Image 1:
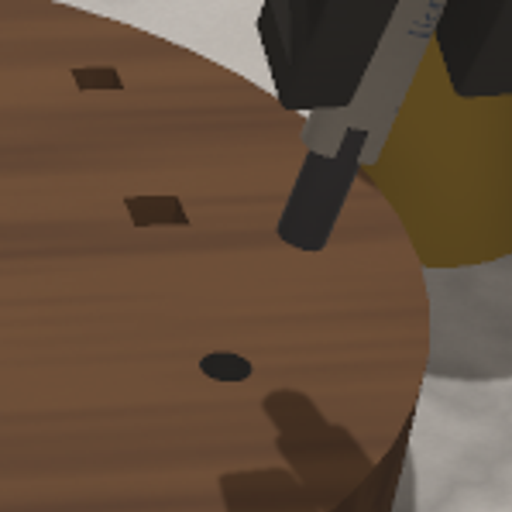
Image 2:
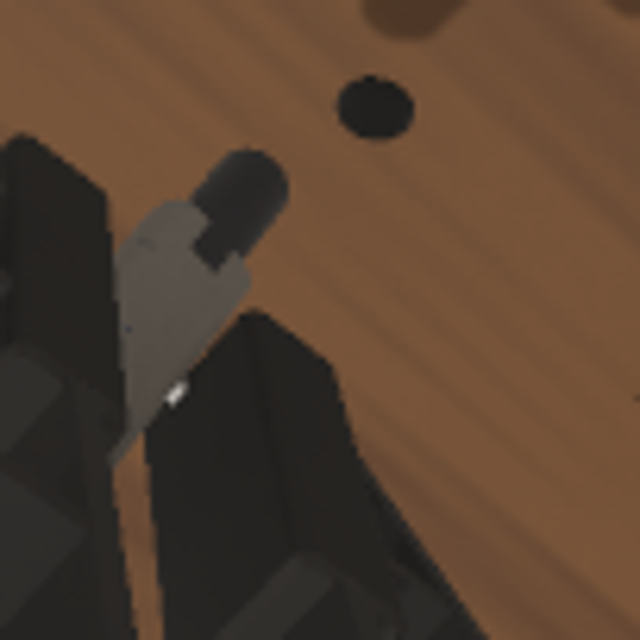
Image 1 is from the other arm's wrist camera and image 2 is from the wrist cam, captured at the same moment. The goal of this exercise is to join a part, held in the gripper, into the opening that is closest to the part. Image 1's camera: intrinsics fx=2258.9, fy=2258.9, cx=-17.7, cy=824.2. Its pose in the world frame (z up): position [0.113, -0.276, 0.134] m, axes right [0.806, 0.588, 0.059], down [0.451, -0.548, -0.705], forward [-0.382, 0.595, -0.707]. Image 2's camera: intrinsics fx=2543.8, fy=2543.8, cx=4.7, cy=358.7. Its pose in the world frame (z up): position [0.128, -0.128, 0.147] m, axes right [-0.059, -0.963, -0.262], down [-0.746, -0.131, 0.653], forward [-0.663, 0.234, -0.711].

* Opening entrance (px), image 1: x=225, y=366
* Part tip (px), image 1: x=300, y=238
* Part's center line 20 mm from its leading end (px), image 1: x=386, y=35
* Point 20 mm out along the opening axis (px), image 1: x=256, y=176
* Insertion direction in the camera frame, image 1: [-0.06, 0.70, 0.71]
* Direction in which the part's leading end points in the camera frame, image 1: [-0.28, 0.71, 0.65]
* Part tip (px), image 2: x=253, y=183
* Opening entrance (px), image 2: x=375, y=109
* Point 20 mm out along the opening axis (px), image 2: x=320, y=308
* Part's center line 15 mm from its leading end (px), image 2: x=157, y=302
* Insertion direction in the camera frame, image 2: [0.26, -0.65, 0.71]
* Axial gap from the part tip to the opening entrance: 12 mm
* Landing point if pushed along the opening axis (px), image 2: x=290, y=65
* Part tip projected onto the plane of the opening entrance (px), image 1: x=279, y=353
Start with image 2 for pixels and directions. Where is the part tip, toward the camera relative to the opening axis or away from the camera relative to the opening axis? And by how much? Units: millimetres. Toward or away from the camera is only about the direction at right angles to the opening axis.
Toward, 2 mm
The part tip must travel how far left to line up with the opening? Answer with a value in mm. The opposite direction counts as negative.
-6
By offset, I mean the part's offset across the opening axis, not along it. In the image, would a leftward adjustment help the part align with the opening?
No
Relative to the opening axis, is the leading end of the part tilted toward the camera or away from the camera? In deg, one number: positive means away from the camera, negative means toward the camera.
7
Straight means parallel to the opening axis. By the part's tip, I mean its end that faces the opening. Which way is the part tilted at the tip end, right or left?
Right
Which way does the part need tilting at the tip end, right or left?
Left
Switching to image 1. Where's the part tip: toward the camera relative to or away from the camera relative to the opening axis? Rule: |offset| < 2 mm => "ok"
Away
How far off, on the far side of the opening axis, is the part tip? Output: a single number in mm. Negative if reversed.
4
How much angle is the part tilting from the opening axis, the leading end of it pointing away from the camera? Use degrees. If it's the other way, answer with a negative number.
-5
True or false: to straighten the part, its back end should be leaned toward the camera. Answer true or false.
true
